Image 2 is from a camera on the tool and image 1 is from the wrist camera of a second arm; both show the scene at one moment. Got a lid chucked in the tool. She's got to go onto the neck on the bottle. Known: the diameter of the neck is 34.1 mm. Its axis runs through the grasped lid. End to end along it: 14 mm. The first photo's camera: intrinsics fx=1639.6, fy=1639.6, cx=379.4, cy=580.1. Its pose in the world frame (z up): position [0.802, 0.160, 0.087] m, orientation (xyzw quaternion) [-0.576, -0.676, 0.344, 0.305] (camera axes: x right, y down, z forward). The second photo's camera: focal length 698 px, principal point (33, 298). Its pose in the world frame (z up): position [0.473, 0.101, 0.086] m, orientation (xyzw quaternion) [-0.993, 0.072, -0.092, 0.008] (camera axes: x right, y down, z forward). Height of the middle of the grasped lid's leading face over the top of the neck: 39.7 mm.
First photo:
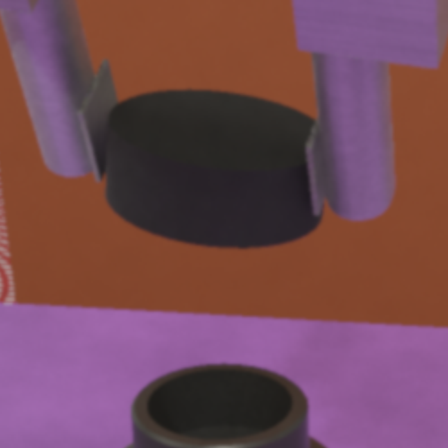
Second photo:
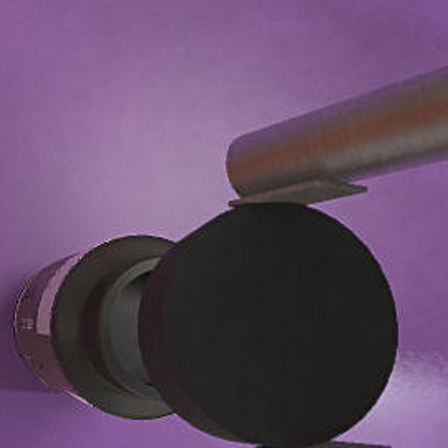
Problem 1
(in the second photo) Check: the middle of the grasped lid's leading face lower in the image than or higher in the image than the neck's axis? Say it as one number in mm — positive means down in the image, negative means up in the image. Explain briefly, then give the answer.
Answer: Leading end at (244, 329), neck at (167, 327)
Gap along the axis ≈ 39.7 mm
Pushed straight on, it lands at (161, 327)
Its miss has a component of 0.4 px up in the image
Scale that way ≈ 4.33 px/mm
Offset = 0.4 / 4.33 = 0.1 mm
Answer: -0.1

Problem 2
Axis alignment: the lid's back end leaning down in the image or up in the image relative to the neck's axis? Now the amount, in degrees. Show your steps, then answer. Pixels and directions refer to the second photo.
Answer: Leading end at (244, 329)
10 mm back along its center line: (271, 324)
If it were straight, that would be at (273, 330)
The difference has a component of 6.7 px up in the image
At about 6.21 px/mm, that's 6.7 / 6.21 = 1.1 mm
Its back end leans asin(1.1 / 10) = 6° that way, so its leading end points down in the image
Answer: Up, 6 deg

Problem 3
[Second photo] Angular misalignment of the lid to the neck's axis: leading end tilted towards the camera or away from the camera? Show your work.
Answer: If it were straight, the lid would be seen about 27° from end-on
It's seen about 25° from end-on
Its back end leans 27 - 25 = 2° towards the camera, so its leading end points away from the camera
Answer: Away

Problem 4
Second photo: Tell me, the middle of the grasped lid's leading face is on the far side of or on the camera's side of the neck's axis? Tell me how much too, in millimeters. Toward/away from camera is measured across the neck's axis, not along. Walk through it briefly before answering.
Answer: The second photo: leading end at (244, 329), neck at (167, 327)
The first photo: leading end at (214, 203), neck at (219, 403)
Let g be the gap along the axis, d the offset away from the second photo's camera, and s the offset downward in the second photo
s ≈ -0.1 mm
In the second photo it looks 13.2 mm out along the axis: 0.36 g + 0.93 d = 13.2
In the first photo it looks 35.4 mm out along the axis: 0.87 g - 0.44 d + 0.2 s = 35.4
Solving: g = 40.1 mm, d = -1.3 mm
Answer: Camera's side, 1.3 mm
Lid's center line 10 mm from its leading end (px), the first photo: (219, 149)
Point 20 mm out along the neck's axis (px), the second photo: (204, 329)
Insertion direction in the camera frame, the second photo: [-0.18, 0.03, 0.98]
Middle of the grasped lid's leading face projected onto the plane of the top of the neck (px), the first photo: (223, 399)
